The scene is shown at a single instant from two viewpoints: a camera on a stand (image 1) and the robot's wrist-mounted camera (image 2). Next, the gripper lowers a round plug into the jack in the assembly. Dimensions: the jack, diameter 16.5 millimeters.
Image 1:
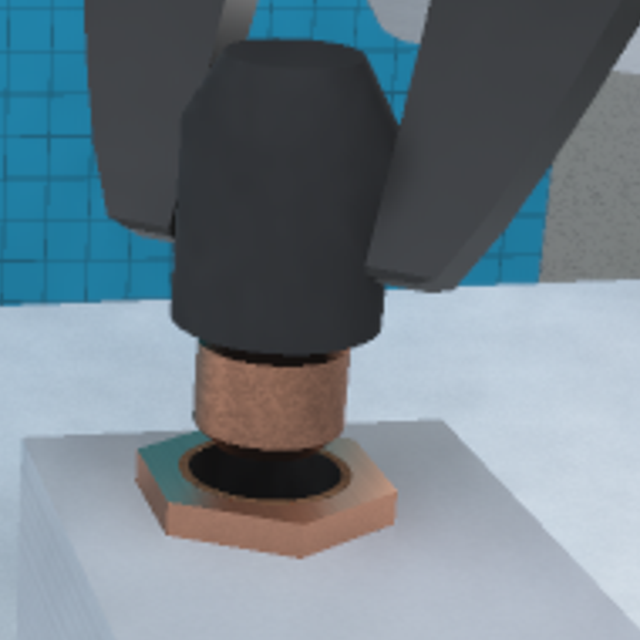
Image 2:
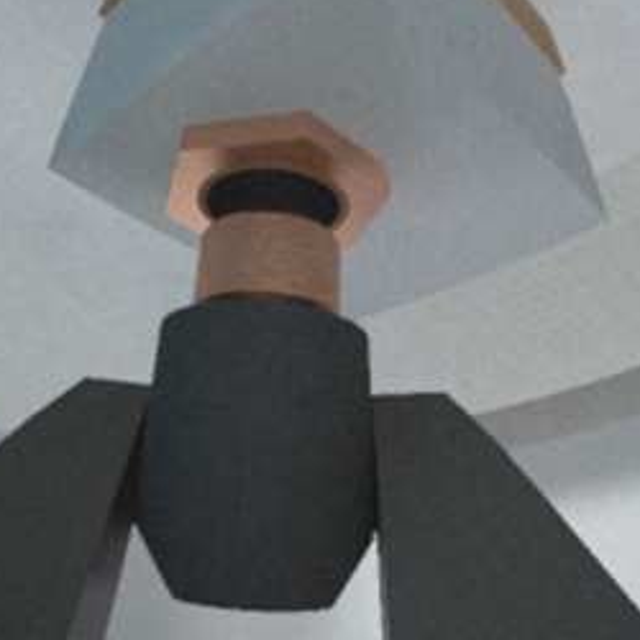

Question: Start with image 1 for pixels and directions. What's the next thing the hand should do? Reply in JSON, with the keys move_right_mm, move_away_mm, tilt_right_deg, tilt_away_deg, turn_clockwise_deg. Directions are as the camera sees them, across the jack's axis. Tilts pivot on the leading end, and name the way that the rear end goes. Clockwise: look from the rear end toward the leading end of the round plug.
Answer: {"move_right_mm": 0.0, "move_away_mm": 0.1, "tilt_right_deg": 0, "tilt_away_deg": 0, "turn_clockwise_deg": 0}

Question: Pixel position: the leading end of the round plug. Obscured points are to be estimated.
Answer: (266, 441)

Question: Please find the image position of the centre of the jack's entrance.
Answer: (264, 469)

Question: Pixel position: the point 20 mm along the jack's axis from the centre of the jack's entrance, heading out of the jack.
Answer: (277, 293)

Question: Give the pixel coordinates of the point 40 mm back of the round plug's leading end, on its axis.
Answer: (293, 75)

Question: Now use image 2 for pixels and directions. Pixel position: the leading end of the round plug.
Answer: (271, 230)

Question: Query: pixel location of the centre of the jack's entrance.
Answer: (272, 207)

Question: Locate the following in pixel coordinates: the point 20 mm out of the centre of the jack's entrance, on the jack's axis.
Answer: (262, 364)

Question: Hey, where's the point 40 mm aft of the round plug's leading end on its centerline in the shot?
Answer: (253, 583)

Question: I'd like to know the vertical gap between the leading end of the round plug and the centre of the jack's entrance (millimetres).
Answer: 3.3 mm

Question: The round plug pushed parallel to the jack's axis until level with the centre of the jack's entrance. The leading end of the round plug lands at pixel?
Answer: (272, 207)

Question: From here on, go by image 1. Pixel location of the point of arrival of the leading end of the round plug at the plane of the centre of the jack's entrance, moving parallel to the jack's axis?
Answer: (264, 469)
